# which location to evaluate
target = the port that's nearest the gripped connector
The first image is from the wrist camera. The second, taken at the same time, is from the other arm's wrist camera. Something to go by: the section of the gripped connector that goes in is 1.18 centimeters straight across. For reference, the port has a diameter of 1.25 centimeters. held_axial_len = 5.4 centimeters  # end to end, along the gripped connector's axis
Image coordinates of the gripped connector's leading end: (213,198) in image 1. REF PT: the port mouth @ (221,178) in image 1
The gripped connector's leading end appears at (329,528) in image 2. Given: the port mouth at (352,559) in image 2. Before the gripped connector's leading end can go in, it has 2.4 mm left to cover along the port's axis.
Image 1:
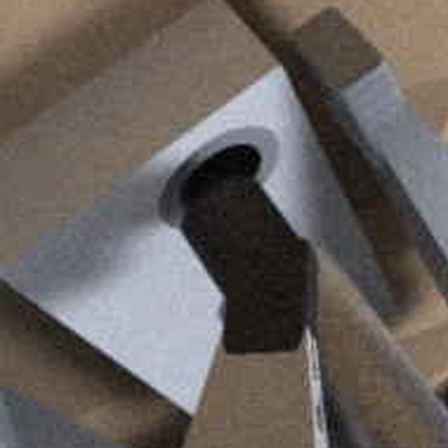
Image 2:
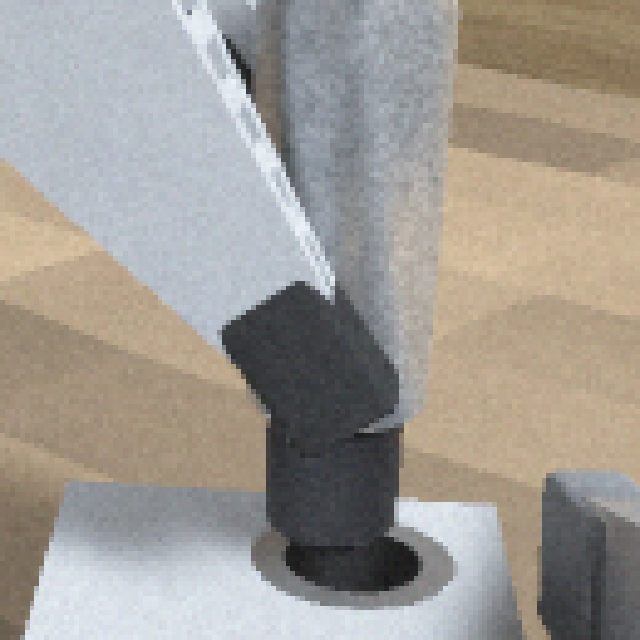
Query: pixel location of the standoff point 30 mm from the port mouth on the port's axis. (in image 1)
(353,352)
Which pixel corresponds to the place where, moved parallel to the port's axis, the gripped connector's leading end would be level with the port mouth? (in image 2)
(327,552)
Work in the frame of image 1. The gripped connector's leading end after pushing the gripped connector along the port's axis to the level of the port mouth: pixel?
(204,185)
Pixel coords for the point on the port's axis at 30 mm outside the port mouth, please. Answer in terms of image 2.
(380,237)
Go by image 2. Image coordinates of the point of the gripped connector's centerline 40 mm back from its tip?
(352,94)
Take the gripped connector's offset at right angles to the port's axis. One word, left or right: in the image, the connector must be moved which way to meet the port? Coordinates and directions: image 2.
right
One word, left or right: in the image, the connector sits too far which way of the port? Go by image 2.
left
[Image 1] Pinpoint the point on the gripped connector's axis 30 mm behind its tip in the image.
(346,388)
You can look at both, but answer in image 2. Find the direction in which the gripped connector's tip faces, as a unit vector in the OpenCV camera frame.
[-0.01, 0.85, 0.53]
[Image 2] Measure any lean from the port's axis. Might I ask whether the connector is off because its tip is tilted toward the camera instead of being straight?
No
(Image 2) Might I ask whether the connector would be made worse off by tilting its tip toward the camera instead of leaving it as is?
No
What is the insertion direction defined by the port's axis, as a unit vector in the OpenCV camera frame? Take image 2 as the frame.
[-0.04, 0.89, 0.45]
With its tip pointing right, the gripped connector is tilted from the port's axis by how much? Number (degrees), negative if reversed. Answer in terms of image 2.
1
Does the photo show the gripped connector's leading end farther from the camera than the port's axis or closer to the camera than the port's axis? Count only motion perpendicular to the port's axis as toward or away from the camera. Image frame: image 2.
Farther
